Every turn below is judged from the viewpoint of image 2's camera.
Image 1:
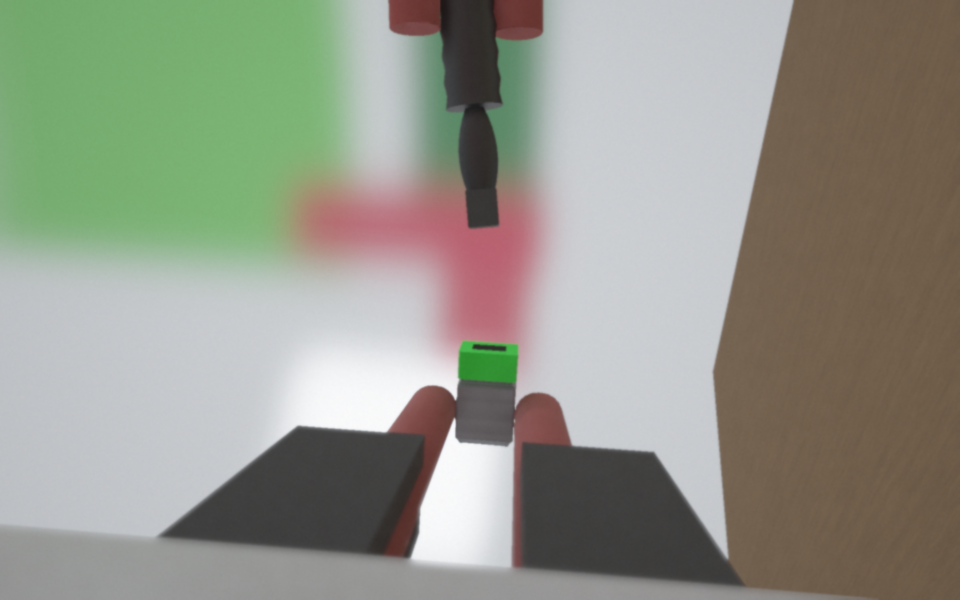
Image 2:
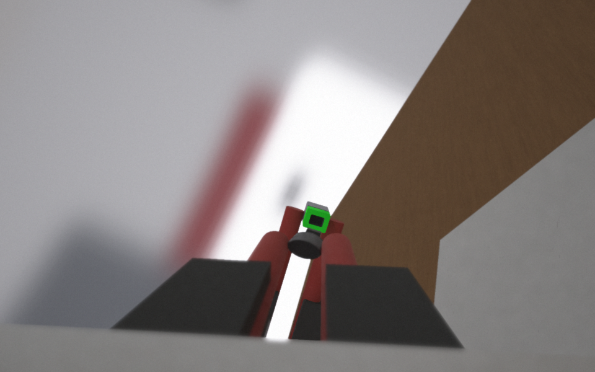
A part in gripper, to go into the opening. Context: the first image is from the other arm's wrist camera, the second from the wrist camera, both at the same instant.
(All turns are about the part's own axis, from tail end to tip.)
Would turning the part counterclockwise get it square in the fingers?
yes
